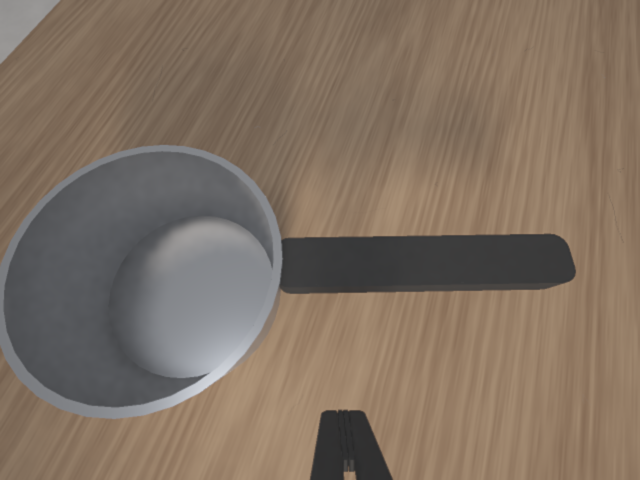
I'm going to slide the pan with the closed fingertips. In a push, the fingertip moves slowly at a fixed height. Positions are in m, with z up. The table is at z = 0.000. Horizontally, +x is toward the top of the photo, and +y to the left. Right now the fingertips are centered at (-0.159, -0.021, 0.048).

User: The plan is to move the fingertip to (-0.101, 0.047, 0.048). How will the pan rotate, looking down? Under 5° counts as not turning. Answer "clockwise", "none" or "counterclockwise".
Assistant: none

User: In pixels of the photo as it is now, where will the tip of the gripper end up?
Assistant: (185, 268)
